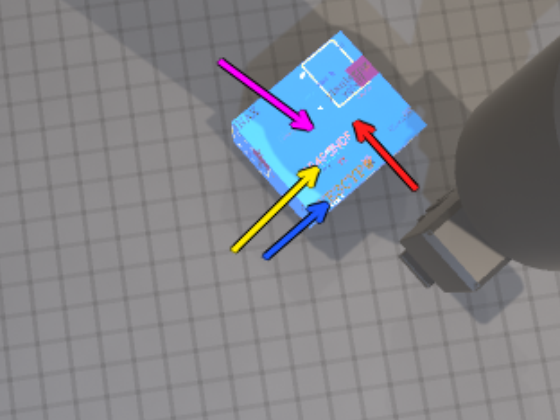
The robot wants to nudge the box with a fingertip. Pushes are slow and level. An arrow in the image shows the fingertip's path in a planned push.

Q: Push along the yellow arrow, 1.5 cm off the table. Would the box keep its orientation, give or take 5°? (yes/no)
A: no
